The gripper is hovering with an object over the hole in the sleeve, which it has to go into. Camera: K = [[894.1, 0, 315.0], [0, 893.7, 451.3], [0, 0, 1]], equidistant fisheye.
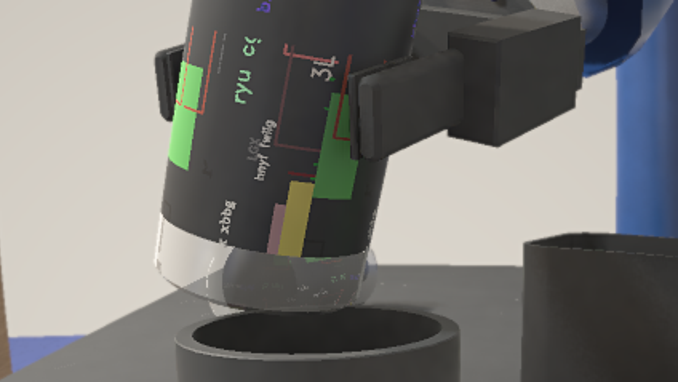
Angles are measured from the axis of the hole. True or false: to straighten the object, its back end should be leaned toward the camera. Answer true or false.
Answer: false
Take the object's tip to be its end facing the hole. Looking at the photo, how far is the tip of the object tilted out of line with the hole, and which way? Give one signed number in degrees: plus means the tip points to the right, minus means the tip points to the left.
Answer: -12°
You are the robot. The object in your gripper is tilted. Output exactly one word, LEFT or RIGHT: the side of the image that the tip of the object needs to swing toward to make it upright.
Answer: RIGHT
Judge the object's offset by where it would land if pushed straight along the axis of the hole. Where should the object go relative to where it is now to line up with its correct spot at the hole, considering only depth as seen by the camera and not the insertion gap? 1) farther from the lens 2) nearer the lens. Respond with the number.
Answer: 2
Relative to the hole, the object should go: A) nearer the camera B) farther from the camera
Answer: A
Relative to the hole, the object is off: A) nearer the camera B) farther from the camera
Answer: B
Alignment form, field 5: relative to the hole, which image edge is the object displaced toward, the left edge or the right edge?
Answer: Left edge
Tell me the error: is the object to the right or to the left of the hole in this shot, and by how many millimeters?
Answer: To the left, 17.1 millimeters
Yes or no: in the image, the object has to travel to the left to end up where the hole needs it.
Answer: No
